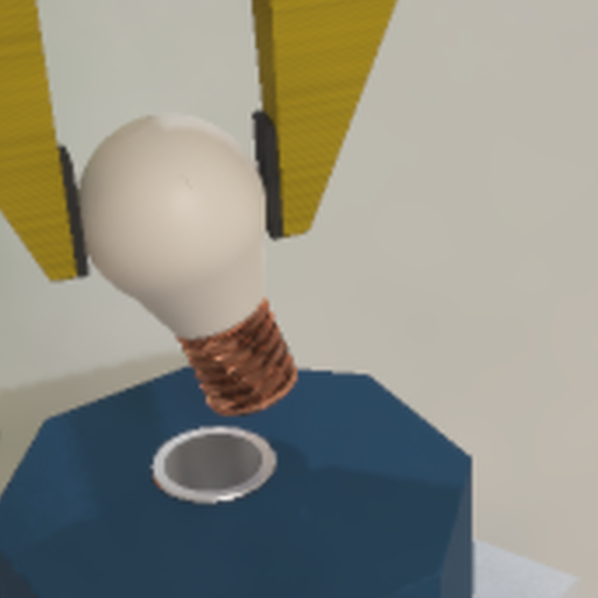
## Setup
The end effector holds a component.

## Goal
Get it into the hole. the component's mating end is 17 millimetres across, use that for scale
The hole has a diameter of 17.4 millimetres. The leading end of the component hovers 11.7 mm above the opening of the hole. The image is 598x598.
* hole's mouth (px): [213, 461]
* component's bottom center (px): [255, 389]
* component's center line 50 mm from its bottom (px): [136, 136]
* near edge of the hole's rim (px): [215, 491]
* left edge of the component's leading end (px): [214, 404]
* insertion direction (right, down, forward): [0.03, 0.77, 0.63]
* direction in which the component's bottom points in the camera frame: [0.34, 0.74, 0.58]
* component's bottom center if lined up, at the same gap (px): [206, 406]

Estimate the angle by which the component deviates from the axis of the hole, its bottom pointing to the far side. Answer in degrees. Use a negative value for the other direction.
-4

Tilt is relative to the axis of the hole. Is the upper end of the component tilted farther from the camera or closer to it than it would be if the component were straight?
farther

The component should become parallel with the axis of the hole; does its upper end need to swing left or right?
right

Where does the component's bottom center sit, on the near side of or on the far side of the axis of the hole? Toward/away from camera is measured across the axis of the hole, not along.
far side
